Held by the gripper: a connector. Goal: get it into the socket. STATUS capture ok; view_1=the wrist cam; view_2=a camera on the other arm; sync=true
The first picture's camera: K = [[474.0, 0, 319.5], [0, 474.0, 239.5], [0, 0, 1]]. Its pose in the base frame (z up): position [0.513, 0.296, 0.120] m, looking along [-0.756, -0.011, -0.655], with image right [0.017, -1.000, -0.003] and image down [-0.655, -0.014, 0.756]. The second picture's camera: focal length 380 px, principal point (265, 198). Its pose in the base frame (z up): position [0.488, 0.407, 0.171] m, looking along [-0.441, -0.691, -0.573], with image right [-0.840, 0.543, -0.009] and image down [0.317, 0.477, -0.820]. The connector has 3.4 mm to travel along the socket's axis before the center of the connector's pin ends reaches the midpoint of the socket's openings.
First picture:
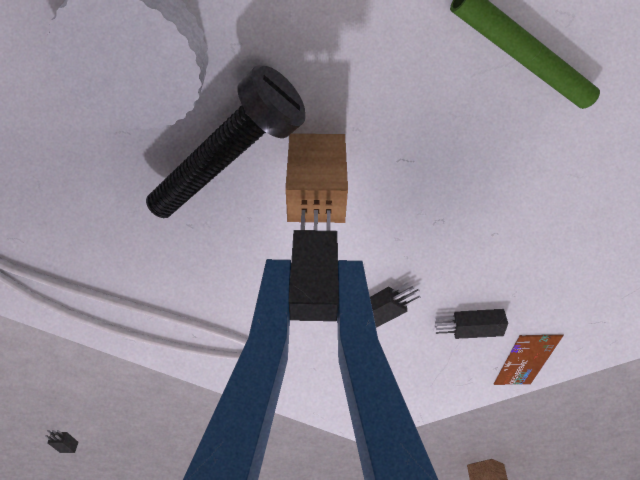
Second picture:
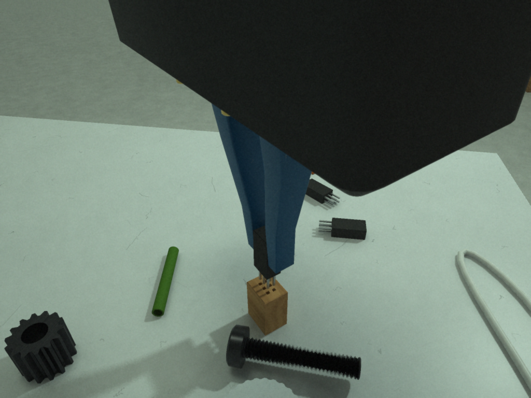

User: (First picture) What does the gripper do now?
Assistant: It's lined up and straight, so guide it straight in.

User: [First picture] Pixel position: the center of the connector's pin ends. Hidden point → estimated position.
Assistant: (316, 215)

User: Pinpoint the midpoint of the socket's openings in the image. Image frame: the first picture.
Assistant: (316, 207)

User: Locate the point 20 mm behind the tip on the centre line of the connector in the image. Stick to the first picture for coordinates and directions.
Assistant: (314, 273)

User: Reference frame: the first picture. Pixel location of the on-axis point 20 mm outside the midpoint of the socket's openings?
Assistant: (315, 262)

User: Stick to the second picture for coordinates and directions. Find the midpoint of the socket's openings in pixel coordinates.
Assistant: (266, 286)

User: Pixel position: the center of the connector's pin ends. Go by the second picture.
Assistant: (267, 282)

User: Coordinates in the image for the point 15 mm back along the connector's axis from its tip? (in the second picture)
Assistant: (267, 260)

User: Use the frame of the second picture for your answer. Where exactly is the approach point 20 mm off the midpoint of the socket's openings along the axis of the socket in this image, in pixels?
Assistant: (266, 257)

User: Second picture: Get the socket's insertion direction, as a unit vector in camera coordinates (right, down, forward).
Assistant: [0.01, 0.82, 0.57]

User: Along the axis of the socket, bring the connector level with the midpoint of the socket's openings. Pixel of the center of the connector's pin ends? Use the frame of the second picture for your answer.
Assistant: (267, 286)

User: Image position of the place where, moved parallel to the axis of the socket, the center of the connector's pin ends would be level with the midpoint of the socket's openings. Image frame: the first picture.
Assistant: (316, 207)
